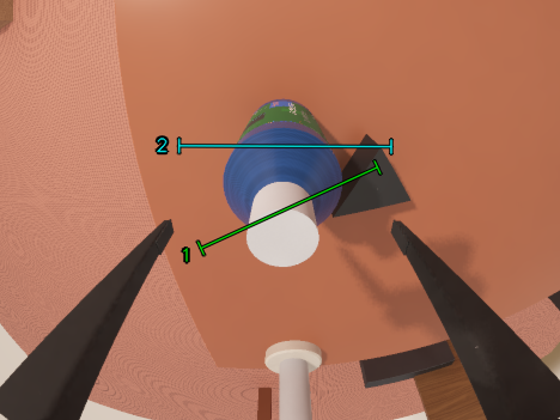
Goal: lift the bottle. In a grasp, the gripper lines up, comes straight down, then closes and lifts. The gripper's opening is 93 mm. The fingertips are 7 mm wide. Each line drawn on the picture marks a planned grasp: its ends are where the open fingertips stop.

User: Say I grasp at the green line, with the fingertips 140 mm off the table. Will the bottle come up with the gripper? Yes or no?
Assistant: Yes
